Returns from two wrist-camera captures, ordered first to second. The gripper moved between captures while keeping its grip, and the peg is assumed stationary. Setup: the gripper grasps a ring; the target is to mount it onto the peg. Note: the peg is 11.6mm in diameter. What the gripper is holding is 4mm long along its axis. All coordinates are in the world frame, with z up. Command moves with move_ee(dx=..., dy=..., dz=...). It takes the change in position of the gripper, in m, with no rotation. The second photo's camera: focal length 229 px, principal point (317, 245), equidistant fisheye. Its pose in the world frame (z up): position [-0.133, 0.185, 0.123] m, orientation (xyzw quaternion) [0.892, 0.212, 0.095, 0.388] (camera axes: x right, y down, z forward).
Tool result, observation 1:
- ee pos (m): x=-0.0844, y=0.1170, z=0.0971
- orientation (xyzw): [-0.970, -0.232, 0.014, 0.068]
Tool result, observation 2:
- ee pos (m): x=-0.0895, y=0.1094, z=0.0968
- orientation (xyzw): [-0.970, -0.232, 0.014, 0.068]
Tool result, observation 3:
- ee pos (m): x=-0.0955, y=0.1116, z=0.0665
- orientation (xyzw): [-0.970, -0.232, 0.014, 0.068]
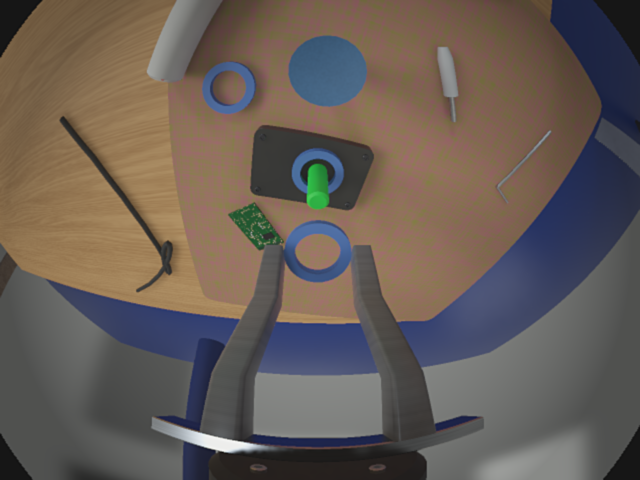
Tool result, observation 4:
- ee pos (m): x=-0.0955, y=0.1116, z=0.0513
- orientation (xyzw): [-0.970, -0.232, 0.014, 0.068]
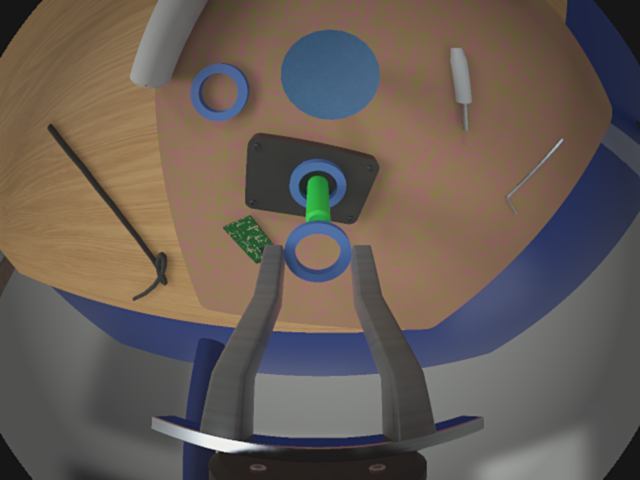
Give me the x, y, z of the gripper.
x=-0.0955, y=0.1116, z=0.0513
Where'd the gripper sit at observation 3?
x=-0.0955, y=0.1116, z=0.0665
